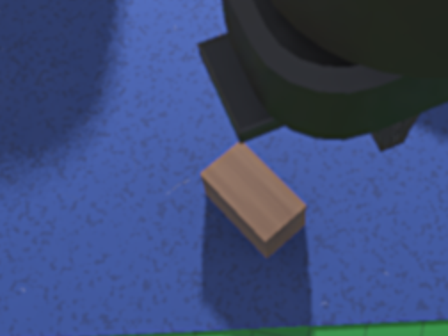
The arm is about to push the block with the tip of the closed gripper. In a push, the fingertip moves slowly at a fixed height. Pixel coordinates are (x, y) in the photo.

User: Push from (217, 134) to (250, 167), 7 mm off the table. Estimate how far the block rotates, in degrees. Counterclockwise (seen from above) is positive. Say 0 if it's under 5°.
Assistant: -17
